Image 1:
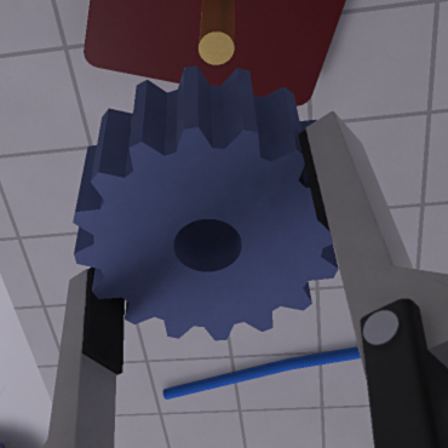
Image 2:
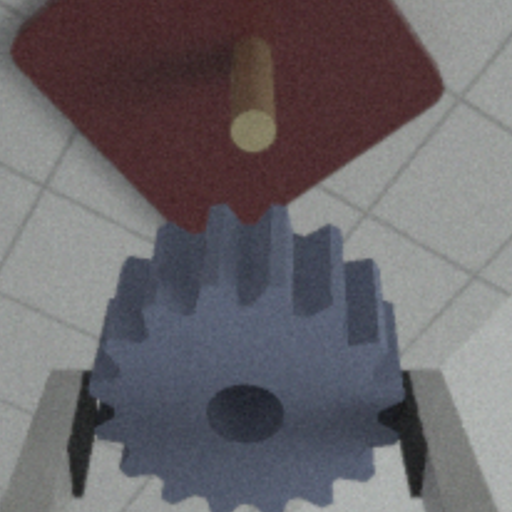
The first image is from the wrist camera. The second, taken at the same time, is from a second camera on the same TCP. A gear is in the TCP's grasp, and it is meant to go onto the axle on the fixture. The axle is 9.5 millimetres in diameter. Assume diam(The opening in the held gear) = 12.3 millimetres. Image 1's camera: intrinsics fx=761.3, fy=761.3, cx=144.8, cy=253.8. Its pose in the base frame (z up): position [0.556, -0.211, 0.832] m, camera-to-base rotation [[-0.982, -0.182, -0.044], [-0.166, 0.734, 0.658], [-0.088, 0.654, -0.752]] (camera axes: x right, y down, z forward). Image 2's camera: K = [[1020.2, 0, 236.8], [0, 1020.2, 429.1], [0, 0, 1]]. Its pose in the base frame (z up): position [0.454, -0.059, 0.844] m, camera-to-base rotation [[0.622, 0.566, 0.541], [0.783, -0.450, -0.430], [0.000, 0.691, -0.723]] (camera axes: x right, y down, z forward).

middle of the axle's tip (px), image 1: [216, 48]
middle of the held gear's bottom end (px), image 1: [205, 177]
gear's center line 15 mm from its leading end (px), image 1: [207, 223]
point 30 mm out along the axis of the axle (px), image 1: [214, 105]
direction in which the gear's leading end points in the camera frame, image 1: [0.04, -0.64, 0.77]
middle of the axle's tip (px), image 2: [253, 131]
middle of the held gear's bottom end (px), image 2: [250, 329]
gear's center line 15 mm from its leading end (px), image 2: [247, 386]
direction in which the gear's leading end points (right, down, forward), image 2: [0.05, -0.68, 0.73]
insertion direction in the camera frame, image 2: [0.00, -0.69, 0.72]
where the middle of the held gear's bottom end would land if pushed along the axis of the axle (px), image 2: [247, 144]
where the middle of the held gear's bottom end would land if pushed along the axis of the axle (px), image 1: [212, 37]

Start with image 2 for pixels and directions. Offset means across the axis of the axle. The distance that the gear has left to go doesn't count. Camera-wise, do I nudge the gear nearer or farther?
nearer

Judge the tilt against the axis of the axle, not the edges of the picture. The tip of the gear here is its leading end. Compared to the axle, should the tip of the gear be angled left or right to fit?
Left.

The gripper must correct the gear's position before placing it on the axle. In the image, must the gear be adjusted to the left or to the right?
To the right
